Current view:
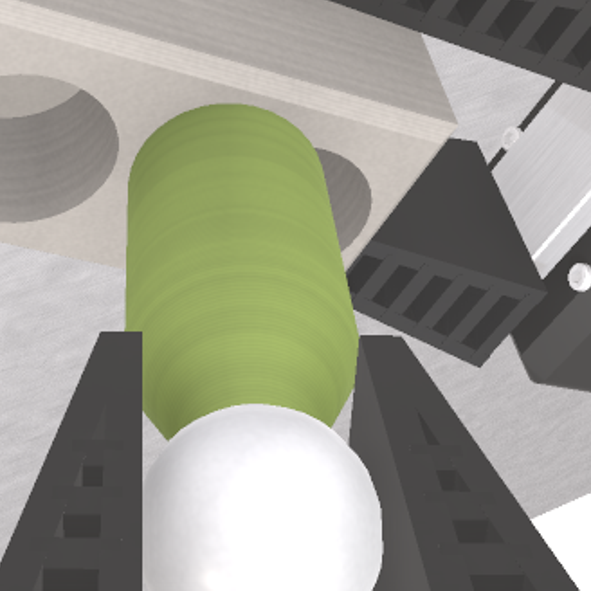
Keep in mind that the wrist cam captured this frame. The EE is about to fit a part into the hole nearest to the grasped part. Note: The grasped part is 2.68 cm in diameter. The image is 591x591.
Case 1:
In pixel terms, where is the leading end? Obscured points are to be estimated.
x=225, y=188
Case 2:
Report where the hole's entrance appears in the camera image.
x=278, y=215
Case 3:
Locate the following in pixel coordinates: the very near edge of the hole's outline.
x=262, y=149
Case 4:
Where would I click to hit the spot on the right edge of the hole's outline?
x=371, y=192
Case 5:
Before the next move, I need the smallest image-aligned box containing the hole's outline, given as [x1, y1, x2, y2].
[183, 146, 371, 278]
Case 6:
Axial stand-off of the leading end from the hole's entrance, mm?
4 mm
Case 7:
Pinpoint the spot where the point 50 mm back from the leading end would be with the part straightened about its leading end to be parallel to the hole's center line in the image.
x=298, y=507
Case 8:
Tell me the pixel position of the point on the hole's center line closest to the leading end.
x=282, y=234
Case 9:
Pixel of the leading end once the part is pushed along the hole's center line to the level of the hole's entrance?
x=221, y=169
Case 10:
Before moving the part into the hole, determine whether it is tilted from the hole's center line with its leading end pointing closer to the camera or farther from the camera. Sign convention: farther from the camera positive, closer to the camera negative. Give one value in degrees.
16
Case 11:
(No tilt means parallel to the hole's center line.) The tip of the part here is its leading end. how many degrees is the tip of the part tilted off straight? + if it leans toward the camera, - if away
-16°
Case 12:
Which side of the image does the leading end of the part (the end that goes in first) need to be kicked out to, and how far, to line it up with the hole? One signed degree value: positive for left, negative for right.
3°
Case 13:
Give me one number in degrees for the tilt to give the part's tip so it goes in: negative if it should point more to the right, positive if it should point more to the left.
+3°
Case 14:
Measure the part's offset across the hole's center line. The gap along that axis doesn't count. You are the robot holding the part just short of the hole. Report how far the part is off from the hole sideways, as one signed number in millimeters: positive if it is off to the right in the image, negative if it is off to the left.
-6 mm
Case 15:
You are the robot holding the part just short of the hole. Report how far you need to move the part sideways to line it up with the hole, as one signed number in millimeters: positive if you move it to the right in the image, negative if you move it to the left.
+6 mm
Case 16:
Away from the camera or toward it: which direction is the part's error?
Toward the camera.
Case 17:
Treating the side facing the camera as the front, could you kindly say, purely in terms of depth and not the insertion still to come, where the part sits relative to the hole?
In front of it
